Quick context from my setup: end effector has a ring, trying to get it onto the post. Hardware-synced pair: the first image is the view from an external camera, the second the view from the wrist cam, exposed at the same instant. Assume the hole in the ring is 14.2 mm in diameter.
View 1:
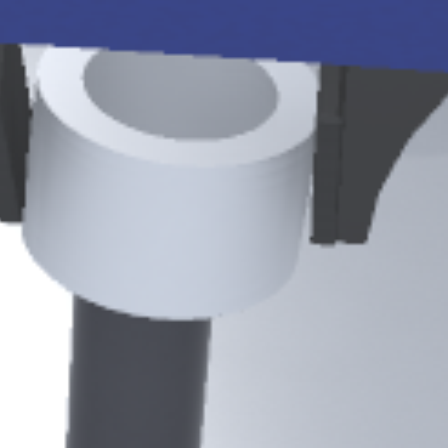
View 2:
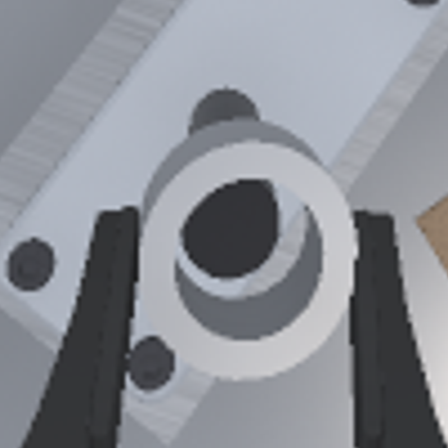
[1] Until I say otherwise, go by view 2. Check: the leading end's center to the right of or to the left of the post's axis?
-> Right

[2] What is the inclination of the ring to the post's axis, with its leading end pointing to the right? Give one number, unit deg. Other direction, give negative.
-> -3

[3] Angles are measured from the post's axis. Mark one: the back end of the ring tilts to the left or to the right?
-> right

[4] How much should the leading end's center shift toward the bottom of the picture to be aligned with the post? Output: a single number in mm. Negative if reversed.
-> 0.3

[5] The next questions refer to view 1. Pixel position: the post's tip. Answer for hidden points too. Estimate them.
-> (146, 252)

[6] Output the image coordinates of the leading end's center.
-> (159, 239)

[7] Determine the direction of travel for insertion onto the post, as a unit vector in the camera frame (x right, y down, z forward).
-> [-0.05, 0.81, 0.58]

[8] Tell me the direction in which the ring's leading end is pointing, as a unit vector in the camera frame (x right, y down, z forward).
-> [-0.10, 0.80, 0.59]

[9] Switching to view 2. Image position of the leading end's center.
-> (238, 224)

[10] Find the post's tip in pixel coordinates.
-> (230, 225)

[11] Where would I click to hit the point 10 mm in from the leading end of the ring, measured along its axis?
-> (246, 249)

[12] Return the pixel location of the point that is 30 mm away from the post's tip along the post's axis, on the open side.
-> (235, 313)

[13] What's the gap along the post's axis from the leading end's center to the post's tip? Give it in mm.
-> 1.1 mm

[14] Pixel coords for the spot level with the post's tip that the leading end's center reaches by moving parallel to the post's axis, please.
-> (238, 221)

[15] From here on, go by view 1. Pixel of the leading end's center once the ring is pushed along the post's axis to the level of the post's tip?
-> (158, 251)
